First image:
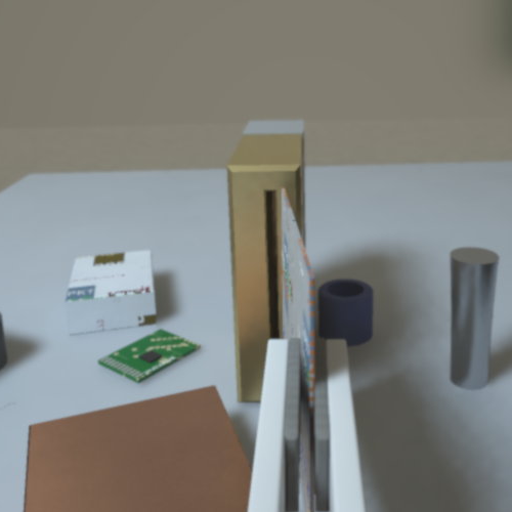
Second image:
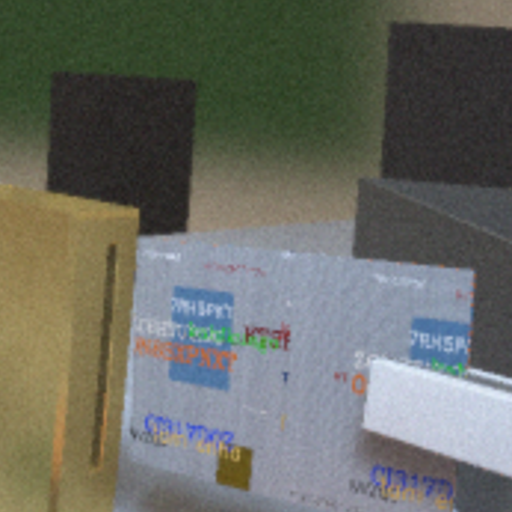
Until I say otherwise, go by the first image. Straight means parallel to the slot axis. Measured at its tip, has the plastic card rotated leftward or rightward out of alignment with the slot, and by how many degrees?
Leftward, 5.0°

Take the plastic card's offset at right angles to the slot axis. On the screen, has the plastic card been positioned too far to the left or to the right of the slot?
It has been positioned too far to the right.

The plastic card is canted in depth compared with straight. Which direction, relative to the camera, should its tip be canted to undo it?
Toward the camera

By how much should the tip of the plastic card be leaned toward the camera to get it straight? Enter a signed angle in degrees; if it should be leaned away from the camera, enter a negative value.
5.0°

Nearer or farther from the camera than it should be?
nearer
